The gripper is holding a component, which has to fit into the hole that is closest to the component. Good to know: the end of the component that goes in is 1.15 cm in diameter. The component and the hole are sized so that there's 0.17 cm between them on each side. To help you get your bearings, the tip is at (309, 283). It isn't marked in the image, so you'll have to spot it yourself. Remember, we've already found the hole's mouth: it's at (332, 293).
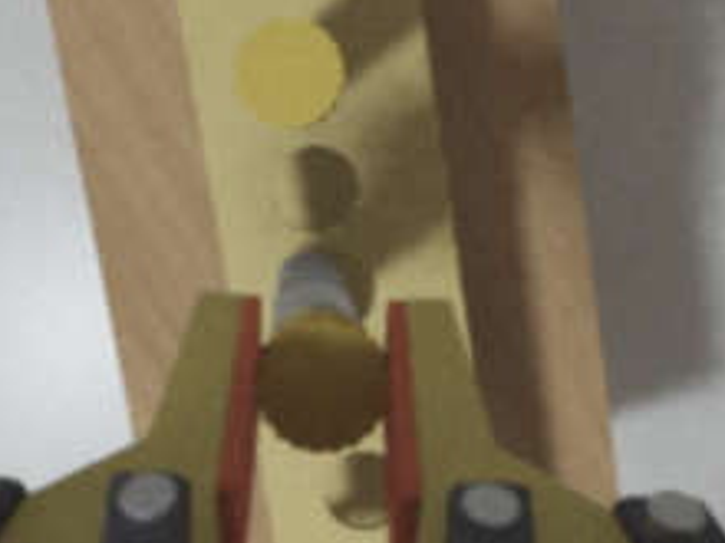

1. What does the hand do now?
Swing the component's tail end 2.4 deg to the left, pivoting on its tip. Shift the component 0.40 cm to the right and 0.19 cm toward the bottom of the picture. Then push it straight in.
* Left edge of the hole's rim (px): (288, 292)
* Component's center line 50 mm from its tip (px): (318, 349)
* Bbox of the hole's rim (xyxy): [288, 250, 375, 335]
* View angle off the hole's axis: 9.7 deg
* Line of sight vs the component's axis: 9.3 deg
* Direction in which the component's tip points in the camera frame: [-0.02, -0.16, 0.99]
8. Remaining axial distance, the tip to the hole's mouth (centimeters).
Can't tell exactly when looking along the axis: roughly 0.00 to 0.50 cm. A side view would settle it.
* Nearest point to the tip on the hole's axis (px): (332, 294)
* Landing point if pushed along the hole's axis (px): (309, 282)
